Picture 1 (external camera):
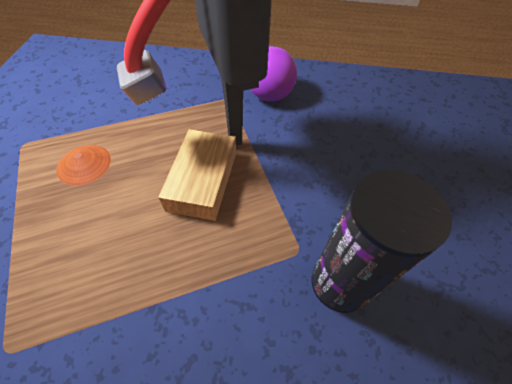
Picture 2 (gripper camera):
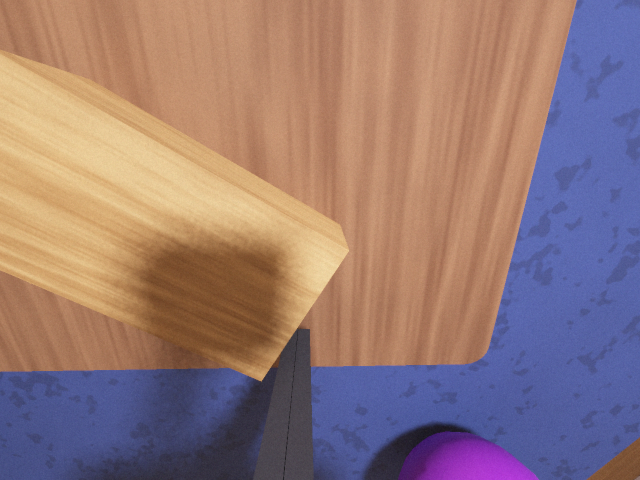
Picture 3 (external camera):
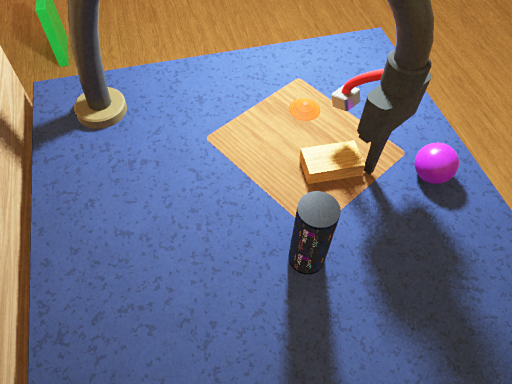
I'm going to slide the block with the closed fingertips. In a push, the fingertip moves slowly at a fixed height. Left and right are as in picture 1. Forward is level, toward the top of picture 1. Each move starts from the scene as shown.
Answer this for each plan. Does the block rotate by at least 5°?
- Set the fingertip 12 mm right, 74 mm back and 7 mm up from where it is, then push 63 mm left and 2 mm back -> Yes
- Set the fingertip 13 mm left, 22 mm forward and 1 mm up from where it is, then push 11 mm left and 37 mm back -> No
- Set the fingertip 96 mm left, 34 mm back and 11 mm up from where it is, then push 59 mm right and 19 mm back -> No
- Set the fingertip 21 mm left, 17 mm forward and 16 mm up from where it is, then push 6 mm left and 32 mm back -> No
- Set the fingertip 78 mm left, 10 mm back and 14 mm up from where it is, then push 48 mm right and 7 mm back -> Yes
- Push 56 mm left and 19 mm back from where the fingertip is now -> Yes
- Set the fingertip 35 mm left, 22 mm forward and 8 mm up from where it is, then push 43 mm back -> No
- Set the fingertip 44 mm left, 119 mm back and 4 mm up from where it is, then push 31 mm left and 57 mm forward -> Yes
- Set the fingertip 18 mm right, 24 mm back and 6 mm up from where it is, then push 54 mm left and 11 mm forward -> Yes
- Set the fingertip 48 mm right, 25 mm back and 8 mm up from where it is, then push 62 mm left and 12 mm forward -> Yes
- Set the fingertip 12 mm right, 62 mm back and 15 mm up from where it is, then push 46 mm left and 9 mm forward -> No
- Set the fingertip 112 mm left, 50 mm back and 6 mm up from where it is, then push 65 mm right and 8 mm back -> Yes
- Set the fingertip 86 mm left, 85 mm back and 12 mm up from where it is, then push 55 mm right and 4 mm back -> Yes
